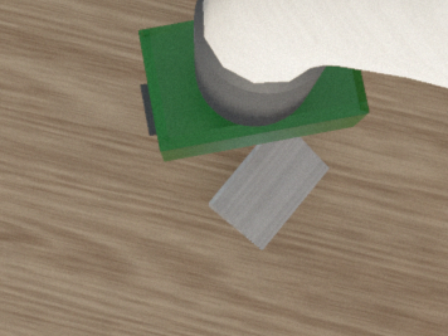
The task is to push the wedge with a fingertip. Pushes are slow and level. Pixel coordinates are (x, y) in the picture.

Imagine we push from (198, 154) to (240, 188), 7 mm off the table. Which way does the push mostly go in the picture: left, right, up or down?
right

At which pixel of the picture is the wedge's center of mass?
(262, 179)

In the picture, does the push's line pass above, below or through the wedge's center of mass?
Below it

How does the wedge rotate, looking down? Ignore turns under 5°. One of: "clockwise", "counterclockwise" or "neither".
counterclockwise
